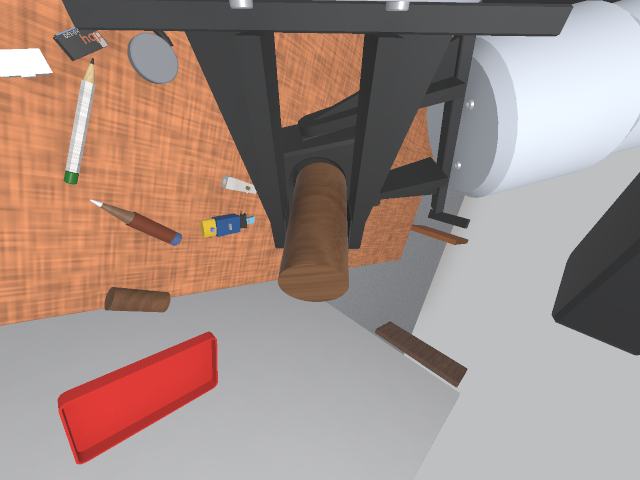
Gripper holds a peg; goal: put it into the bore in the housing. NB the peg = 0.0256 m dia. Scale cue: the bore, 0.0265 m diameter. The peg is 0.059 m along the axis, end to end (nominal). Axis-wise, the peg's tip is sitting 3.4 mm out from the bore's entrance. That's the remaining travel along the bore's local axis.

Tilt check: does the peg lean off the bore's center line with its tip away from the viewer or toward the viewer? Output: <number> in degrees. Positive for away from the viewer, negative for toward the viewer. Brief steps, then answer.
If it were straight, the peg would be seen about 37° from end-on
It's seen about 37° from end-on
Its rear end leans 37 - 37 = 0°
Final answer: 0

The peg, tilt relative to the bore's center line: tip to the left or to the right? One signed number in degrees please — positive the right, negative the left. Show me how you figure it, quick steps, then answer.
Tip at [321, 184]
50 mm back along its center line: [314, 264]
If it were straight, that would be at [321, 265]
The difference has a component of 6.4 px to the left
At about 2.62 px/mm, that's 6.4 / 2.62 = 2.4 mm
Its rear end leans asin(2.4 / 50) = 3° that way, so its tip points to the right
Final answer: 3

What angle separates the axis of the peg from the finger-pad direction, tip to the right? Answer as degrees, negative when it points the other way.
3
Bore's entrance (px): [317, 182]
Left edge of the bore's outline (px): [292, 182]
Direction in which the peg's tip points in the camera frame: [0.05, -0.75, 0.66]
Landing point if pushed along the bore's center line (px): [321, 180]
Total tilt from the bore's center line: 3°
